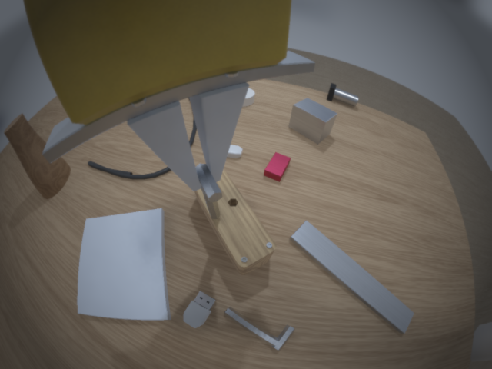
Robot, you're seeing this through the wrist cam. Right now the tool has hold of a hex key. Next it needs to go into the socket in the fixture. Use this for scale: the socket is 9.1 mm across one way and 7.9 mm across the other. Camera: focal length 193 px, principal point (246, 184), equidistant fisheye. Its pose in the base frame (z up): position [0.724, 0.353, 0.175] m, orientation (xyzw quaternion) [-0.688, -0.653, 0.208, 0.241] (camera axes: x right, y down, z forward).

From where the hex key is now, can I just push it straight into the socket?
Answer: Not yet. Turn the hex key 2° counterclockwise, as seen from its top. Shift the hex key 1.60 cm right and 1.15 cm away from the camera. Then slide it straight in.
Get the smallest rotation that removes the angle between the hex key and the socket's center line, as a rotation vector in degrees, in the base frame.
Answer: [-2, -1, 0]
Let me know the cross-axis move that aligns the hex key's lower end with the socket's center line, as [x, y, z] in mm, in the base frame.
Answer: [-13.2, 14.6, 0.0]
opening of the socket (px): (233, 202)
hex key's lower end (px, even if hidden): (215, 215)
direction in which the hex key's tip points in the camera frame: [0.00, 0.59, 0.81]
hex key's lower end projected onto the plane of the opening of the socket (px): (215, 216)
